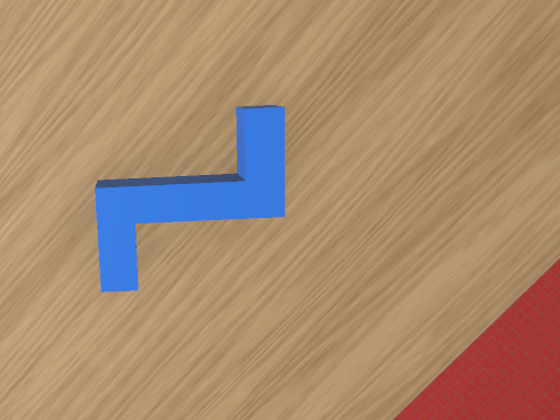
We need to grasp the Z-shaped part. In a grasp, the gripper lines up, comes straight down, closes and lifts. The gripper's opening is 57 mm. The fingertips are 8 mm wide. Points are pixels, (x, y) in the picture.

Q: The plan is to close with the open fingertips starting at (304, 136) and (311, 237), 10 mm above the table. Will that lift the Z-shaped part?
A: No.
